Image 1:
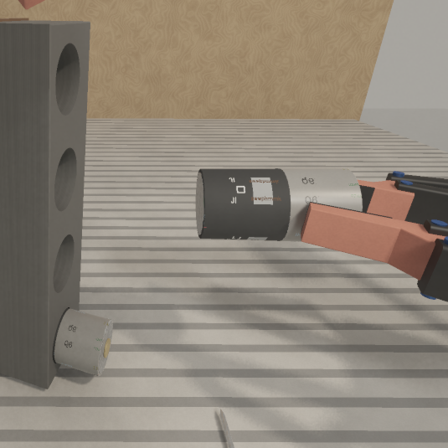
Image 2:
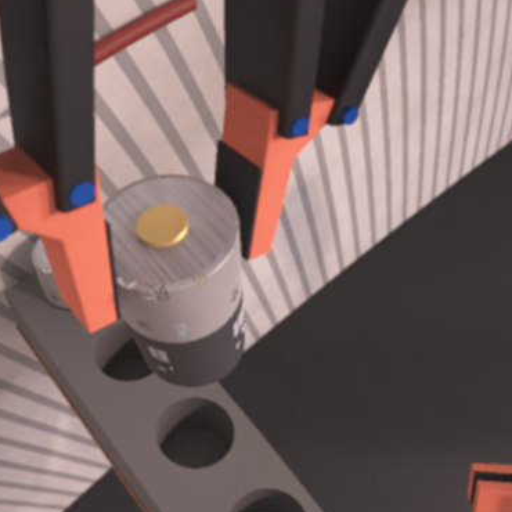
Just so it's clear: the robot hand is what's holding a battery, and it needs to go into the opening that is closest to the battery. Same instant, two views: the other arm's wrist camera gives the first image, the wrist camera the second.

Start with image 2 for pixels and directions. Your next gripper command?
Swing the battery's tail end 6° right and 10° to the far side, pivoting on its tip. Move the battery 0.9 mm right and 1.3 mm to the near side. Then guide it straight in.
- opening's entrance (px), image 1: (66, 179)
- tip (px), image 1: (199, 203)
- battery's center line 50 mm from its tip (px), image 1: (316, 205)
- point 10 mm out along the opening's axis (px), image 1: (84, 182)
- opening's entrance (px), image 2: (195, 431)
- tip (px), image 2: (192, 339)
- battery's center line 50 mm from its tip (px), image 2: (169, 254)
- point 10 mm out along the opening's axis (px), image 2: (195, 421)
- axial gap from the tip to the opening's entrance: 67.3 mm
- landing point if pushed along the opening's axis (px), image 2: (193, 429)
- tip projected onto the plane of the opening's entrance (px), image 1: (66, 182)

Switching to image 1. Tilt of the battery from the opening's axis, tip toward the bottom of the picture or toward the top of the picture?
down

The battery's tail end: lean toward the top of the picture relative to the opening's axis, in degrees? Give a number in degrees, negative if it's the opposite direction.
9
